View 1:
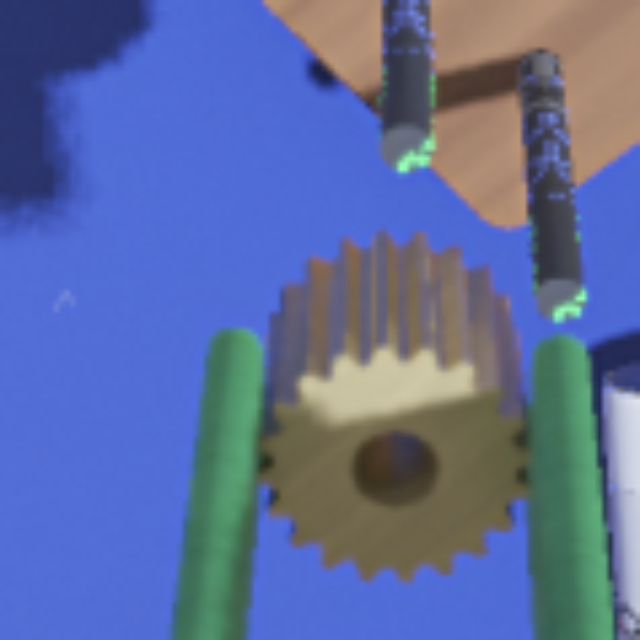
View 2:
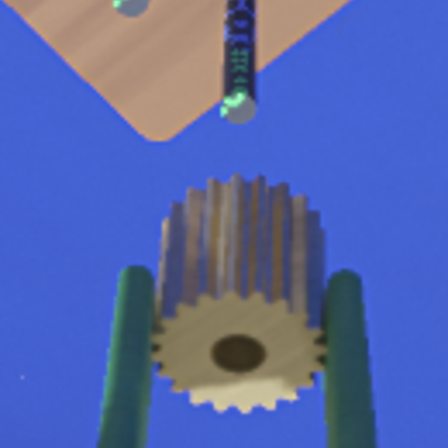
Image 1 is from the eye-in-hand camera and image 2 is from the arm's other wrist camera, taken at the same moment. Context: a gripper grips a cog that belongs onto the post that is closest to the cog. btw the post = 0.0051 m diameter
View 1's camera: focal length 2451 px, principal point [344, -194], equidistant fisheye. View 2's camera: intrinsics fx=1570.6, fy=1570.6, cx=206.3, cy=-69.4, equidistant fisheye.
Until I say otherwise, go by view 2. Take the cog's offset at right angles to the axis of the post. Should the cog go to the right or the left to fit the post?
It should go to the left.

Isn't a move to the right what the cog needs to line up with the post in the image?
No

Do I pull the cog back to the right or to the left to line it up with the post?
left

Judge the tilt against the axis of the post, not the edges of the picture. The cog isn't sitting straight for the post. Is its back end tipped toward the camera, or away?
Away
